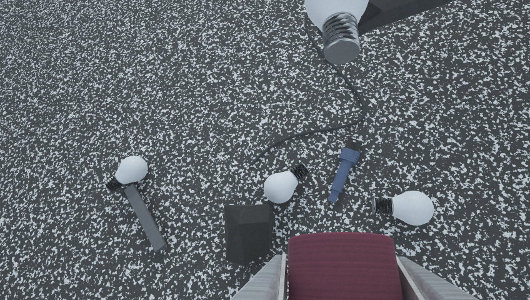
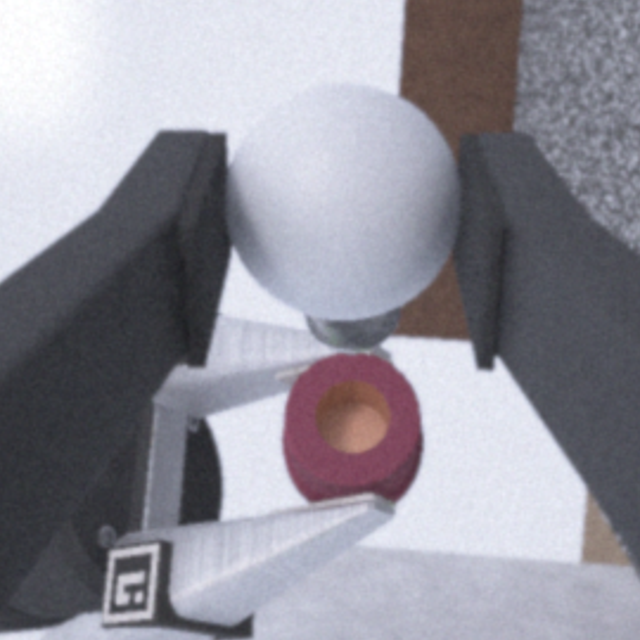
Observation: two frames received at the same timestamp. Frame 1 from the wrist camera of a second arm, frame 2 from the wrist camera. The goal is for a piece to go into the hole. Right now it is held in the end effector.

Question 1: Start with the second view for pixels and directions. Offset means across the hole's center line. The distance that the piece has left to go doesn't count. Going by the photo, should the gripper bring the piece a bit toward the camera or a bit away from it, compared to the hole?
A bit away from the camera, 7.5 mm.
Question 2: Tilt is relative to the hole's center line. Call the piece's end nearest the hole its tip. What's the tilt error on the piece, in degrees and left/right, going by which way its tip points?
2° right
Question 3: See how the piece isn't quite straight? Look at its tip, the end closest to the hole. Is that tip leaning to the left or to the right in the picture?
Right
